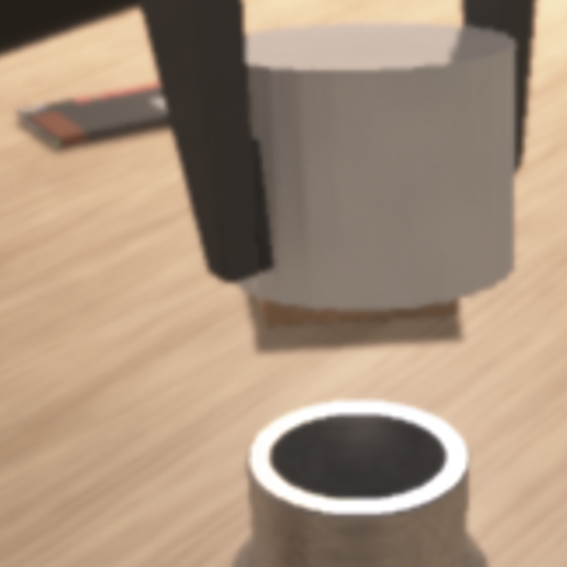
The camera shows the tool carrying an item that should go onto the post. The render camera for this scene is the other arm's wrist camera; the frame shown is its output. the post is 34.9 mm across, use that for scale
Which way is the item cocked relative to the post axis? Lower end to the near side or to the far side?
Near side

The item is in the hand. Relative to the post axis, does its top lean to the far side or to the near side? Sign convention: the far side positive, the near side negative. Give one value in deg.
8.4

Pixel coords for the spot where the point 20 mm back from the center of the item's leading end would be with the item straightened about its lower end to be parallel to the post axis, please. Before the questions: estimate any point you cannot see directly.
(370, 129)

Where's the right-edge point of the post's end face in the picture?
(464, 454)

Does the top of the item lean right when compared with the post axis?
No

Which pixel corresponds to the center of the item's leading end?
(371, 268)

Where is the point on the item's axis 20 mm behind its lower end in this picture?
(365, 123)

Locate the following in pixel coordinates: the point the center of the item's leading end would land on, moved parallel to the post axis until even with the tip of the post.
(373, 451)

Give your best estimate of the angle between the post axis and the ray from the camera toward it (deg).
60.1

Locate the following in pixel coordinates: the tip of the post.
(358, 454)
